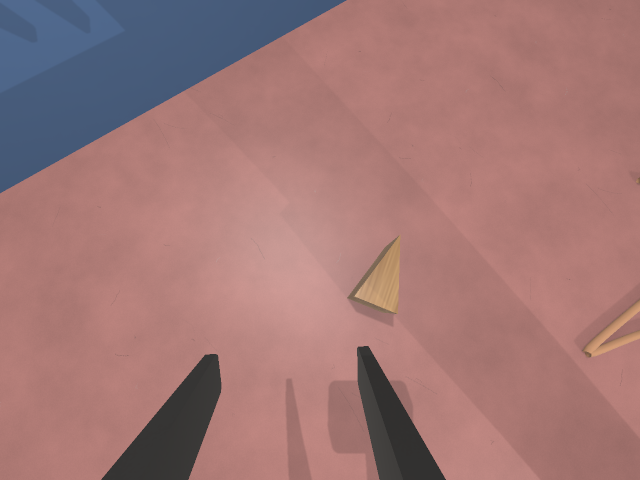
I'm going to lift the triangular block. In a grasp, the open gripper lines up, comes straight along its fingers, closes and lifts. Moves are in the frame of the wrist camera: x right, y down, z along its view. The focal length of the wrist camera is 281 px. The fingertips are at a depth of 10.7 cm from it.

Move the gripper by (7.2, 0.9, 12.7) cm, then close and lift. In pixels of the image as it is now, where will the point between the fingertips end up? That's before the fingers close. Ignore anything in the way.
(392, 308)

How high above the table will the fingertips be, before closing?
0.8 cm

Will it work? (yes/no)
no

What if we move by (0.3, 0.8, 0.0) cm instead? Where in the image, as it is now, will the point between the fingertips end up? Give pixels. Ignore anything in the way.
(296, 387)

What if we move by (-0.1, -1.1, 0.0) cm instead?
(286, 337)

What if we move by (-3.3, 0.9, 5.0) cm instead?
(240, 342)

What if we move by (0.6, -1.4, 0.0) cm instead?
(305, 329)

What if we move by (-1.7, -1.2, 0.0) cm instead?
(245, 334)

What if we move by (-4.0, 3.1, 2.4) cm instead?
(209, 409)

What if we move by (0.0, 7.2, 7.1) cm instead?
(301, 428)
